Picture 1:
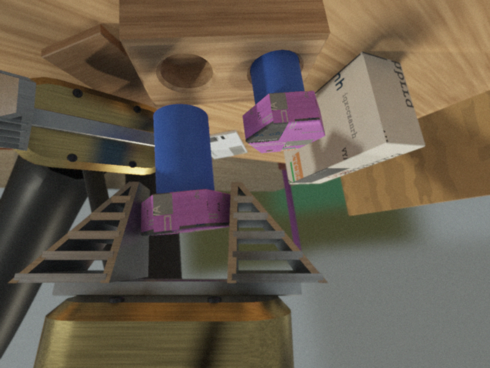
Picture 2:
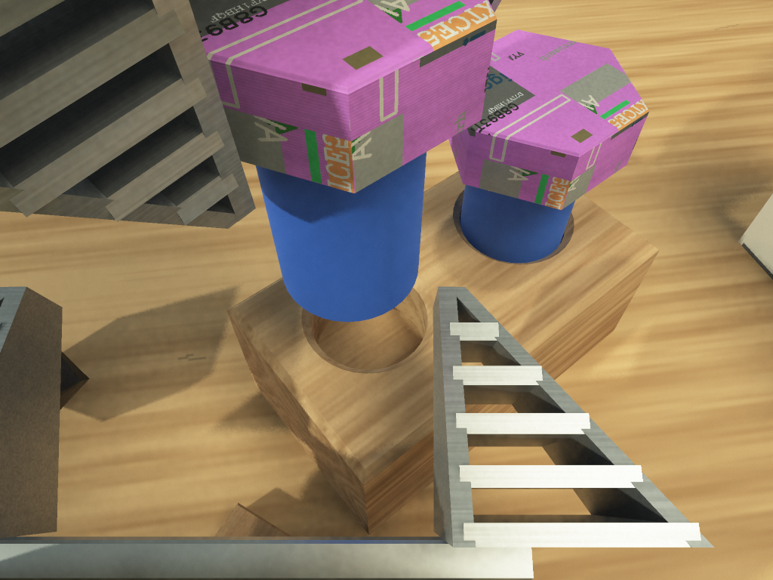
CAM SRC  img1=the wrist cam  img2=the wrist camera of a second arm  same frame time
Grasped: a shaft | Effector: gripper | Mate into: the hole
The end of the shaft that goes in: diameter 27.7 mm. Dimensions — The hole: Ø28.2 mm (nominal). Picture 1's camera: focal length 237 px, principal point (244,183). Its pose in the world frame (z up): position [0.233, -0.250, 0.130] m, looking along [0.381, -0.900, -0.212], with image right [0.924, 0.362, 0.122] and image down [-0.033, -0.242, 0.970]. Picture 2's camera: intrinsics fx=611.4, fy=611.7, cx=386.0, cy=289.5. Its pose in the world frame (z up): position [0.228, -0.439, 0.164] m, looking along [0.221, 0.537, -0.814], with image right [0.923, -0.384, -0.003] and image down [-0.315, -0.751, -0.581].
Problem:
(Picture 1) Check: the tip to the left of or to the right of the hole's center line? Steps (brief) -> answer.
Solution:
Tip at (181,118), hole at (187,75)
Gap along the axis ≈ 24.3 mm
Pushed straight in, it lands at (178,77)
Its miss has a component of 8.9 px to the left
Scale that way ≈ 1.89 px/mm
Offset = 8.9 / 1.89 = 4.7 mm
Answer: Left
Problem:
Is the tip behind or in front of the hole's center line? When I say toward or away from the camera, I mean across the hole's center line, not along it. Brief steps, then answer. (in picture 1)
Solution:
Picture 1: tip at (181,118), hole at (187,75)
Picture 2: tip at (350,263), hole at (369,313)
Let g be the gap along the axis, d the offset away from picture 1's camera, and s the offset to the right in picture 1
s ≈ -4.7 mm
In picture 1 it looks 20.3 mm out along the axis: 0.8 g + 0.61 d + 0.01 s = 20.3
In picture 2 it looks 10.2 mm out along the axis: 0.55 g - 0.73 d + 0.41 s = 10.2
Solving: g = 24.2 mm, d = 1.6 mm
Answer: Behind
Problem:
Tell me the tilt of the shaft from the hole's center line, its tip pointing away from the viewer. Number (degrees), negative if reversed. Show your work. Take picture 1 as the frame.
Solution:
If it were straight, the shaft would be seen about 62° from end-on
It's seen about 62° from end-on
Its back end leans 62 - 62 = 0°
Answer: 0
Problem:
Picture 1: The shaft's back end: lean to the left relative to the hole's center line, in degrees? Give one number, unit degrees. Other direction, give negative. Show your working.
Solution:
Tip at (181,118)
50 mm back along its center line: (187,213)
If it were straight, that would be at (188,213)
The difference has a component of 0.7 px to the left
At about 2.14 px/mm, that's 0.7 / 2.14 = 0.3 mm
Its back end leans asin(0.3 / 50) = 0° that way
Answer: 0
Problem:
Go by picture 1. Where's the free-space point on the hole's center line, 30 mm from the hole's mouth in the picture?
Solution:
(191,126)
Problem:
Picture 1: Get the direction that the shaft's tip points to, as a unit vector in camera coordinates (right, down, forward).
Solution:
[-0.11, -0.97, 0.20]
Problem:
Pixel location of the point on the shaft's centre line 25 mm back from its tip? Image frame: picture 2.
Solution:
(343,174)
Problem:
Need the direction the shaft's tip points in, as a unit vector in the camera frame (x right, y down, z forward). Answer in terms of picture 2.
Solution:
[0.00, 0.57, 0.82]
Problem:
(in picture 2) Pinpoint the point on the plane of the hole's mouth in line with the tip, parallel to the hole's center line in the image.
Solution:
(355,327)
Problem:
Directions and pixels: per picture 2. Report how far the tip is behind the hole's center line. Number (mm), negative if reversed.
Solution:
-3.7
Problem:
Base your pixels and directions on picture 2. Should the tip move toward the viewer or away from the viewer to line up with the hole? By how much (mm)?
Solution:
3.7 mm away
